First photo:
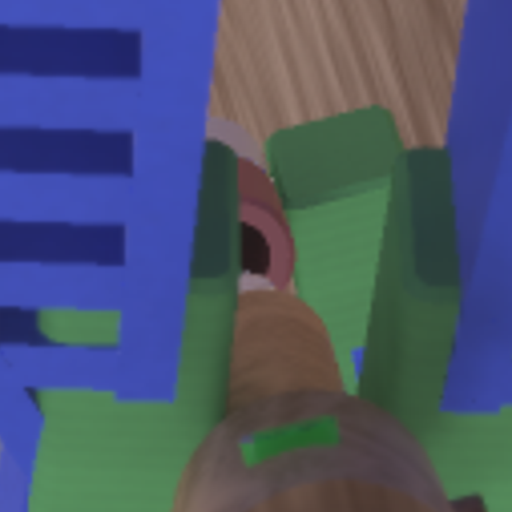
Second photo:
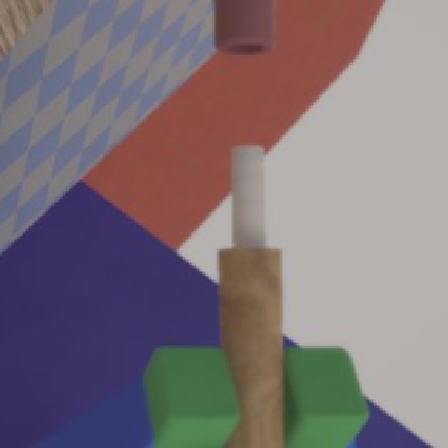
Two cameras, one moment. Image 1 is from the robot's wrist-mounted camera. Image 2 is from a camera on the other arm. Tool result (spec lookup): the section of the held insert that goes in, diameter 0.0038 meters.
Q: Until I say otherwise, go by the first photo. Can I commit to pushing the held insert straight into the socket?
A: Yes. It's lined up and straight, so push it straight in.
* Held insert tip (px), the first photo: [246, 306]
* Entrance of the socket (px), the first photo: [233, 257]
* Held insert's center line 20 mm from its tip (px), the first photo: [273, 401]
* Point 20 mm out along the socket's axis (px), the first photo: [256, 340]
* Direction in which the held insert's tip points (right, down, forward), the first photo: [0.00, -0.36, 0.93]
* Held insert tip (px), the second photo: [247, 148]
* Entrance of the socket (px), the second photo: [245, 49]
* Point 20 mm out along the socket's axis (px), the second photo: [248, 218]
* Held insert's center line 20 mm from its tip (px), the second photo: [251, 325]
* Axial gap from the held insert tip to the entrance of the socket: 11.9 mm
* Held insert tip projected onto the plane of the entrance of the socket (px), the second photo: [245, 48]
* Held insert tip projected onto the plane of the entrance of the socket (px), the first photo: [233, 259]
